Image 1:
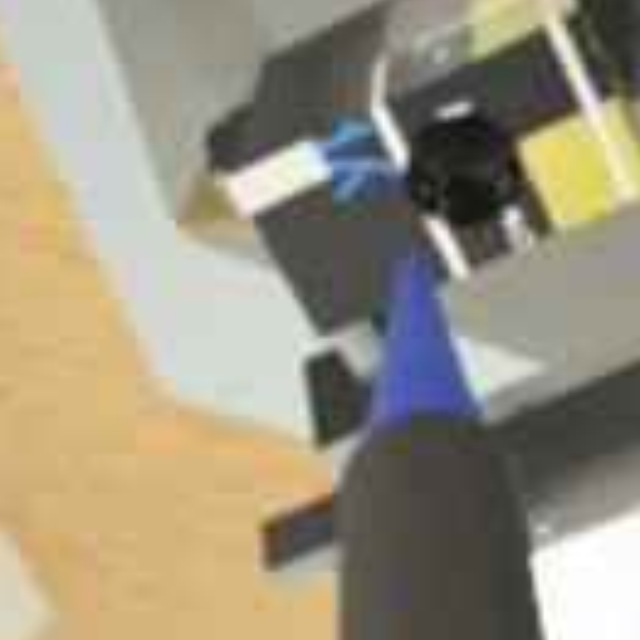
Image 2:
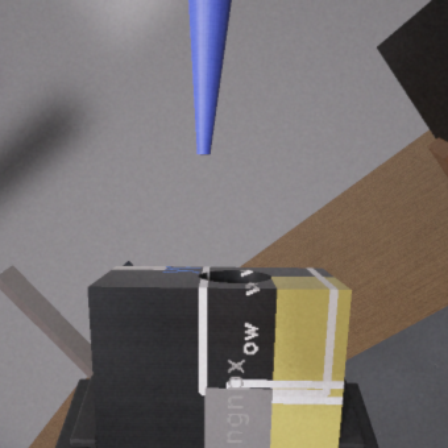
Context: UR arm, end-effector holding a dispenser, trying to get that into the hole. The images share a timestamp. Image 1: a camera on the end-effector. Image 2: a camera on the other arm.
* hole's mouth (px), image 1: (463, 171)
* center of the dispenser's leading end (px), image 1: (412, 261)
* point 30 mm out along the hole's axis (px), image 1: (467, 271)
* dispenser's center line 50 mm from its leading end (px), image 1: (430, 495)
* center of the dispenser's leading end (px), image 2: (203, 154)
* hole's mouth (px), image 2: (234, 276)
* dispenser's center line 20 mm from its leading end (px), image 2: (208, 29)
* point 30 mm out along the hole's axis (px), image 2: (238, 106)
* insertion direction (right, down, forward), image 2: [-0.01, 0.97, 0.26]
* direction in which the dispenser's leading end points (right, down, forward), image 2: [-0.05, 0.96, 0.27]
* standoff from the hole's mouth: 22 mm
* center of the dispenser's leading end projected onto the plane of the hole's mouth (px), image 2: (203, 275)
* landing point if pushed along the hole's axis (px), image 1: (414, 188)
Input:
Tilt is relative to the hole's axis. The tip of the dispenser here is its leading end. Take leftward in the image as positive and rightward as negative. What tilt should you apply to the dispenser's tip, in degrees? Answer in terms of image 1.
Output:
-2°
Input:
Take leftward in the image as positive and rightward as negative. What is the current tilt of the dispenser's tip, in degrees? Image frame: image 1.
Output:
2°
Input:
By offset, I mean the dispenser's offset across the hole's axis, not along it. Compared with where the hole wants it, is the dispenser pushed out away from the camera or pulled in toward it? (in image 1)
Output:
Pushed out
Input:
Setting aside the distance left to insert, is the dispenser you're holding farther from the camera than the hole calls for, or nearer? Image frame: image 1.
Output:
Farther
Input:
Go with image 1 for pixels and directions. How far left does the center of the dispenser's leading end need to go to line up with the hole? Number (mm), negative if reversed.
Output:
-6
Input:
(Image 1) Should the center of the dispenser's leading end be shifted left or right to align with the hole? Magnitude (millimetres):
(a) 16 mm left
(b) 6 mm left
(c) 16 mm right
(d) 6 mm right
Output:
d
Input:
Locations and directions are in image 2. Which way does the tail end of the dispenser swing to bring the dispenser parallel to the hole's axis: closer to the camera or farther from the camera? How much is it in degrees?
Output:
farther, 1 degree
